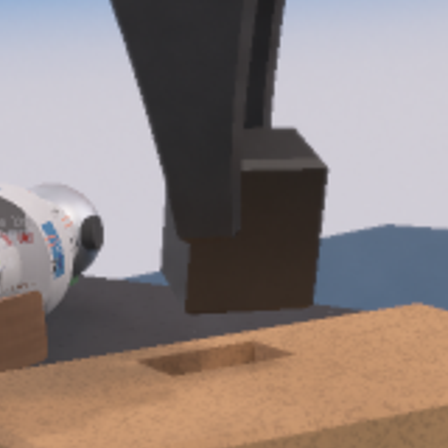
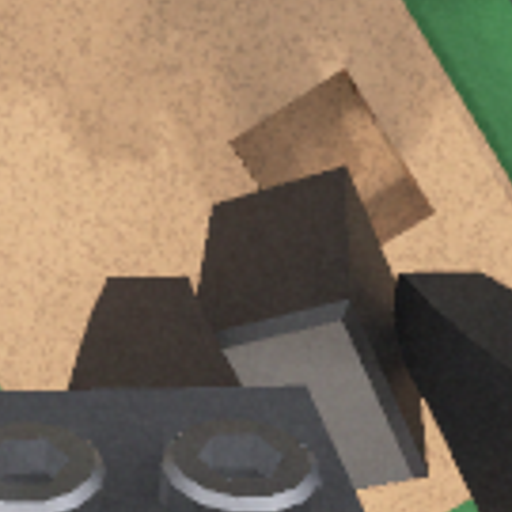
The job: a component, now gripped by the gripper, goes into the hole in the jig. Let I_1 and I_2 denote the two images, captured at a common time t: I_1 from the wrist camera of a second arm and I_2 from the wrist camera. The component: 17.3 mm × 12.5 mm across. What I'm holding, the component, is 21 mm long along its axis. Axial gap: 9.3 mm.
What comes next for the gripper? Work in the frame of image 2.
Tilt the component's rear end 14 degrees right and 11 degrees toward the top of the picture, pivoting on its leading end. Twist it 9 degrees counterclockwise, as seen from its rear end. Move the component 4 mm right and 4 mm toward the top of the picture. Then slide it straight in.
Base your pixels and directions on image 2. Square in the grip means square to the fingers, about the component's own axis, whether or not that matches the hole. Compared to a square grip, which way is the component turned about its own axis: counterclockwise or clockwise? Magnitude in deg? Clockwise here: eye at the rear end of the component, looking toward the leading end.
counterclockwise, 26 degrees
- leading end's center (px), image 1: (235, 293)
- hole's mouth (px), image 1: (214, 357)
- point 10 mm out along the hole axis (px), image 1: (208, 284)
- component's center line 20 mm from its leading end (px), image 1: (248, 150)
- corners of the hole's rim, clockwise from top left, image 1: (134, 360), (253, 340), (296, 355), (172, 376)
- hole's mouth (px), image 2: (333, 178)
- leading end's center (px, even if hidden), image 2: (313, 256)
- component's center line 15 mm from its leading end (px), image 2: (310, 365)
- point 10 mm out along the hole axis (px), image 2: (362, 216)
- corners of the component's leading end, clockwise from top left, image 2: (226, 204), (339, 171), (398, 308), (288, 335)
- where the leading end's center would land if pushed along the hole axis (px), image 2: (289, 218)
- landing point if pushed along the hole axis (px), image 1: (240, 363)
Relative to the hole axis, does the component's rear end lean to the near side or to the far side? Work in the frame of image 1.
near side
